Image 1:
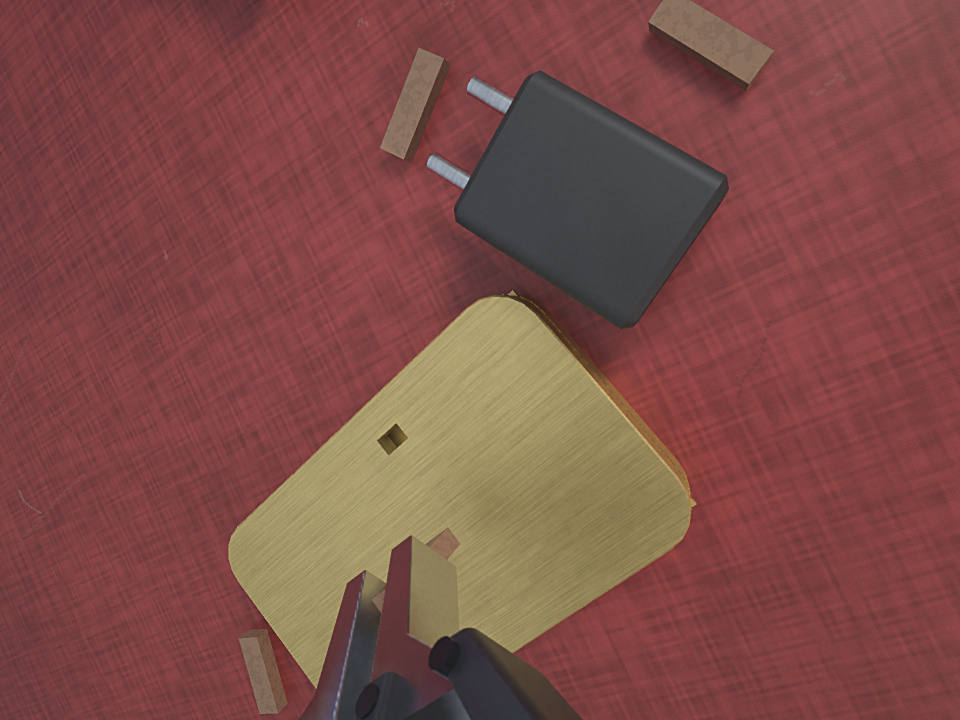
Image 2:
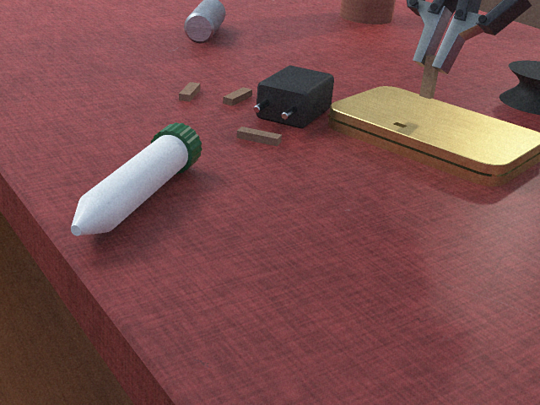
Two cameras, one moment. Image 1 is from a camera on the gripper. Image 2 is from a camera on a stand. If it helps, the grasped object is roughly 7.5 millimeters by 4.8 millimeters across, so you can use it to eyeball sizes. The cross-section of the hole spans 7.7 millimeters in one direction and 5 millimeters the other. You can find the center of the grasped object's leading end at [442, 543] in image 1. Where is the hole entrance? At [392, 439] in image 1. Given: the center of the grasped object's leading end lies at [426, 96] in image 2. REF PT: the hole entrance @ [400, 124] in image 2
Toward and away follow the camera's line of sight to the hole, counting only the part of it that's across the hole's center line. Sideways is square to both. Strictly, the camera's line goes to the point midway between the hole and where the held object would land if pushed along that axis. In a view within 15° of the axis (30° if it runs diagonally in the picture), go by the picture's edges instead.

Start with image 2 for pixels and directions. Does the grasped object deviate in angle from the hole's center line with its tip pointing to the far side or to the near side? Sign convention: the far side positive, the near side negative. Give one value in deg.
0

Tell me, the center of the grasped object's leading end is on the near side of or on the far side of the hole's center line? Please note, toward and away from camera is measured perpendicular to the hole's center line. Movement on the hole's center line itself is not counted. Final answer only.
Far side

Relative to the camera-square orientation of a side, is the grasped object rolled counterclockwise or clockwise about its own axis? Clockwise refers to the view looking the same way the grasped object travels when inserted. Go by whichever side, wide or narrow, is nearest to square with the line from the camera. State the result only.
Clockwise

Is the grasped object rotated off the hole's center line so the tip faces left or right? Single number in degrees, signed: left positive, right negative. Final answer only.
0
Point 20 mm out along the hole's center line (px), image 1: [351, 461]
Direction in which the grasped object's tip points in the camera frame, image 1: [0.32, -0.12, 0.94]
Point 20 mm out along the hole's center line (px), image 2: [405, 93]
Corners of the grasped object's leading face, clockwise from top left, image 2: [419, 95], [423, 94], [433, 97], [429, 99]
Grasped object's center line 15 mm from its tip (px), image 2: [430, 73]
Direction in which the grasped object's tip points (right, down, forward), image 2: [-0.08, 0.88, 0.46]
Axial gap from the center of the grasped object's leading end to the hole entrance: 12.0 mm
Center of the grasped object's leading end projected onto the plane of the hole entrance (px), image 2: [423, 114]
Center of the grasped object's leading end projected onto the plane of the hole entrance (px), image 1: [460, 523]

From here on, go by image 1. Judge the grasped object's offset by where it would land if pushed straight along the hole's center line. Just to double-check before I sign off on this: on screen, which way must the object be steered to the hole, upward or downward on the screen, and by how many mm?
Upward, 27.6 mm

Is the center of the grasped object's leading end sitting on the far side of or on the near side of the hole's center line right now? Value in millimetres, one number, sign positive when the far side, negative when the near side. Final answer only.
-1.1

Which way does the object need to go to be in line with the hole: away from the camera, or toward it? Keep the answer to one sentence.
It needs to go away from the camera.
